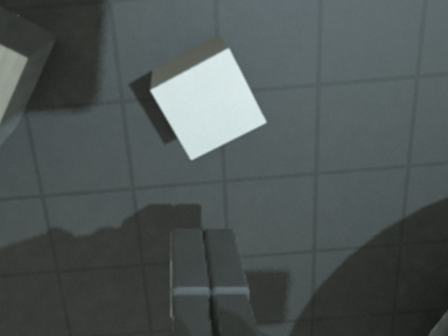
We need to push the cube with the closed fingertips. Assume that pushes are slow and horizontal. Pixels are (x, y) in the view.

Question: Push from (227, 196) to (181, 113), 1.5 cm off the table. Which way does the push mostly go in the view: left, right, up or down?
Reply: up

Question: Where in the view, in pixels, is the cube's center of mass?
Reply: (205, 94)

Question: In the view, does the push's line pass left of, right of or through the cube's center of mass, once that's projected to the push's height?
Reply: Left of it

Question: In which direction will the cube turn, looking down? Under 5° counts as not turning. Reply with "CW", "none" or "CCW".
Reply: CW
